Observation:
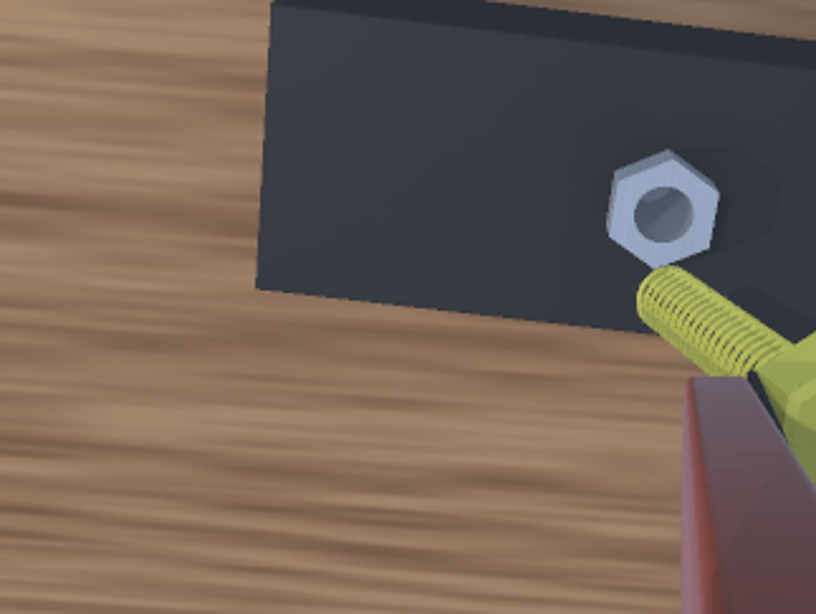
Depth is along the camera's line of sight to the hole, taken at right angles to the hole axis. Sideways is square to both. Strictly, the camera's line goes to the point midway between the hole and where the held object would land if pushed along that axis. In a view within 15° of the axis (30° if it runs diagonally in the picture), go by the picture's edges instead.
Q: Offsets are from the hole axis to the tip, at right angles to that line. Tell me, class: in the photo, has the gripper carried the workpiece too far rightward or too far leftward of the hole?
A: It has carried it too far leftward.

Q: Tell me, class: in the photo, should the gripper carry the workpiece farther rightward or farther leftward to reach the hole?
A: It should carry it farther rightward.

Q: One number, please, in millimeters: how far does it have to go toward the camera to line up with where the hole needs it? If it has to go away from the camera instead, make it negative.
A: -1.5 mm

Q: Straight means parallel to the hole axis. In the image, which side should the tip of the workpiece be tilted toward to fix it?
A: Right

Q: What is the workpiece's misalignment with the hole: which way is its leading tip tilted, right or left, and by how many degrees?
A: Left, 20 degrees
